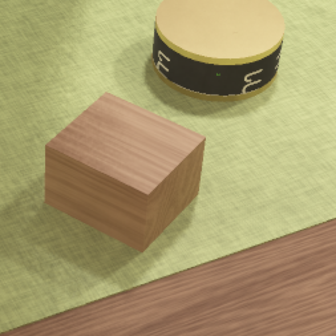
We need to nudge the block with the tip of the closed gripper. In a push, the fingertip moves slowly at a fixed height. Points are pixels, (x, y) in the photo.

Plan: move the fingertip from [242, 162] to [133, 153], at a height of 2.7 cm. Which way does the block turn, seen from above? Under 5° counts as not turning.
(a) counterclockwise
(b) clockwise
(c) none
a
